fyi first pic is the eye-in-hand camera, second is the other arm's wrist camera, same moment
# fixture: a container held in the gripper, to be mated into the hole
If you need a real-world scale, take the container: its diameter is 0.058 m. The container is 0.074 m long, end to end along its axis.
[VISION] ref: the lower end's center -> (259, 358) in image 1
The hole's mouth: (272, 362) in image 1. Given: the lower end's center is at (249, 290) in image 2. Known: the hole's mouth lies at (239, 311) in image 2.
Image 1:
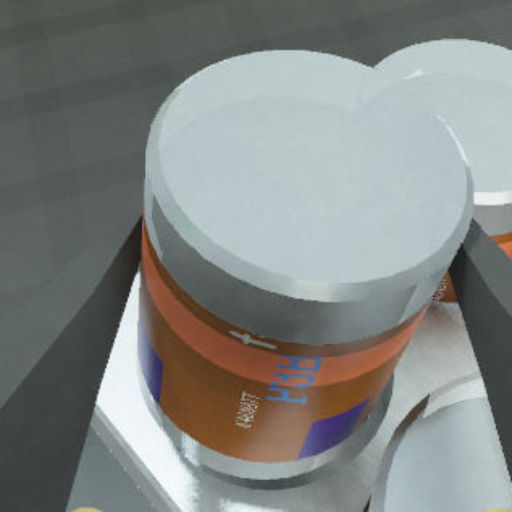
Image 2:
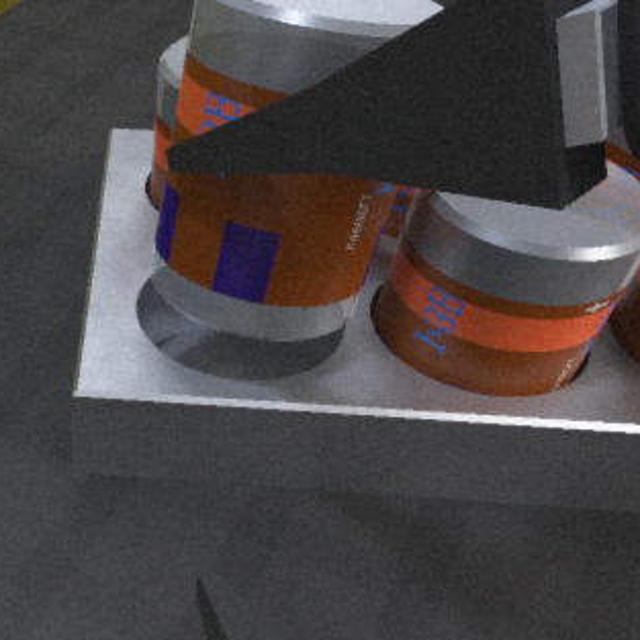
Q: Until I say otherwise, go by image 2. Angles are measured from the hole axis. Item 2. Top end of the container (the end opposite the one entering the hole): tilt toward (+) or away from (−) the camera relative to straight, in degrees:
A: -9°
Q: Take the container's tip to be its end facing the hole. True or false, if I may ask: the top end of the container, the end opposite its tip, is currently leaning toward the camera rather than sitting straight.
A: False
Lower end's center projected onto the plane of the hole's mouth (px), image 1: (260, 378)
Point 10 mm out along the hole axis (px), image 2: (244, 282)
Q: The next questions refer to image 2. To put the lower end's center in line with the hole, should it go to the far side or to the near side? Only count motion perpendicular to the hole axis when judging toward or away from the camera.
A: Far side
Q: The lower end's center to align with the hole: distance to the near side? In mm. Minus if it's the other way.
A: -4.9
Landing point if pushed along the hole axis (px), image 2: (243, 321)
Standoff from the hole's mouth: 11.0 mm
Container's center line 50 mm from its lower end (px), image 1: (293, 232)
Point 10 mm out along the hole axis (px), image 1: (271, 343)
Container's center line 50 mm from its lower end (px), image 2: (297, 104)
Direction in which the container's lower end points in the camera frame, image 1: [-0.16, 0.70, 0.69]
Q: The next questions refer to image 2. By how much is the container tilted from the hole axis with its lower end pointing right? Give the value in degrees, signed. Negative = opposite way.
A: -4
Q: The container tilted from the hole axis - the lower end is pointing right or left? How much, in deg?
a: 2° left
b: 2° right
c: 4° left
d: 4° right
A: c
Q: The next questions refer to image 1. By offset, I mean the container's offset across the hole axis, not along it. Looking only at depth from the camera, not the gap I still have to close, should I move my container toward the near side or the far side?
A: Toward the far side.
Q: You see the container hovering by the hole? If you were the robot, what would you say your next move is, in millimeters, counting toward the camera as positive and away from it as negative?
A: -4.0 mm
